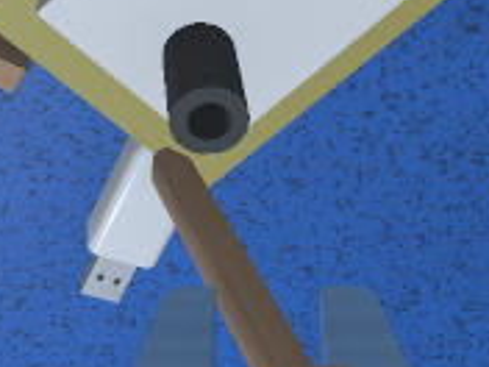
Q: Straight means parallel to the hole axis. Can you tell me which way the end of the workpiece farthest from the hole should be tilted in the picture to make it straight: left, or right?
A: Left

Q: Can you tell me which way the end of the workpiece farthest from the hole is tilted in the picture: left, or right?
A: Right

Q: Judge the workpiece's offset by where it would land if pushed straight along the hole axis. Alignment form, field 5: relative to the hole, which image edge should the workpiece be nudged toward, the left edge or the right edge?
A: Right edge

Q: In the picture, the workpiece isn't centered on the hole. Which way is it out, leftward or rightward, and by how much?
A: Leftward, 5.9 mm

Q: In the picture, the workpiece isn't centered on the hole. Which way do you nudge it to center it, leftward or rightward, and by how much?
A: Rightward, 5.9 mm
